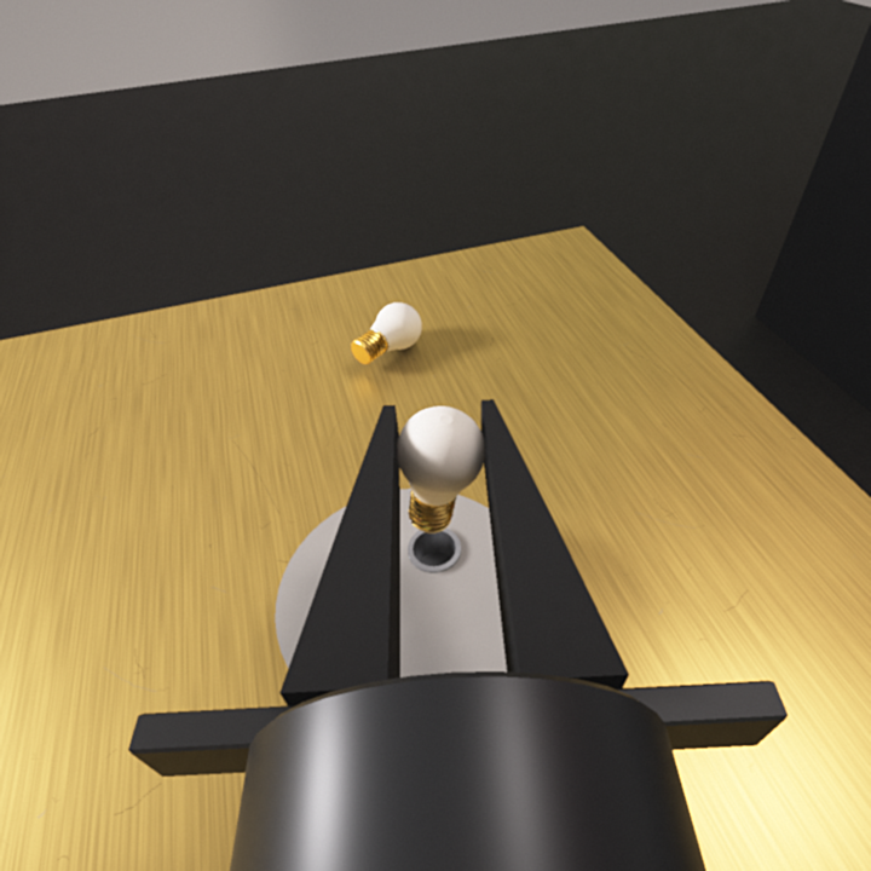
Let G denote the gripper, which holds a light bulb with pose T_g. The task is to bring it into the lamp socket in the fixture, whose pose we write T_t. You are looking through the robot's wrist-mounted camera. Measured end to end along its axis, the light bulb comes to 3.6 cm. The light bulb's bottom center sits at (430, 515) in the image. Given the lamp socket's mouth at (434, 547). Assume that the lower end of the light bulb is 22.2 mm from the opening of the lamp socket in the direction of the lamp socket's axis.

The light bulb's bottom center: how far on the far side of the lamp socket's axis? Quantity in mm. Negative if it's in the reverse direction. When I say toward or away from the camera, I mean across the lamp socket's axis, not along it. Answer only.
-4.9
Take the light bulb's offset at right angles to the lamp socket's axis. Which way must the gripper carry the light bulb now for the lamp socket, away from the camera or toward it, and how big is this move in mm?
Away from the camera, 4.9 mm.
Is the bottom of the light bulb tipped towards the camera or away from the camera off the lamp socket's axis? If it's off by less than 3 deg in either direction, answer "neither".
neither
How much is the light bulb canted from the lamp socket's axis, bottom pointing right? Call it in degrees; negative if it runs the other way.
-9
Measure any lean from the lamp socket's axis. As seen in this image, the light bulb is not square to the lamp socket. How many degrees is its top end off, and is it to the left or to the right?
9 degrees, to the right
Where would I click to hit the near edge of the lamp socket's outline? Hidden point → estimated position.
(435, 566)
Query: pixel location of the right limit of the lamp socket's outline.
(455, 545)
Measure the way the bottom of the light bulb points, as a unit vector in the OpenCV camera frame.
[-0.11, 0.71, 0.70]
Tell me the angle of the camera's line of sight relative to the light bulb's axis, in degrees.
38
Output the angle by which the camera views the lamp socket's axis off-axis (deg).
34
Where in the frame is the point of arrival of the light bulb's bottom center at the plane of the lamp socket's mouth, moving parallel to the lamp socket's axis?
(433, 561)
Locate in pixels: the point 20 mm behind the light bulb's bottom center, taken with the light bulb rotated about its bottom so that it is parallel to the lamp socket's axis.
(425, 466)
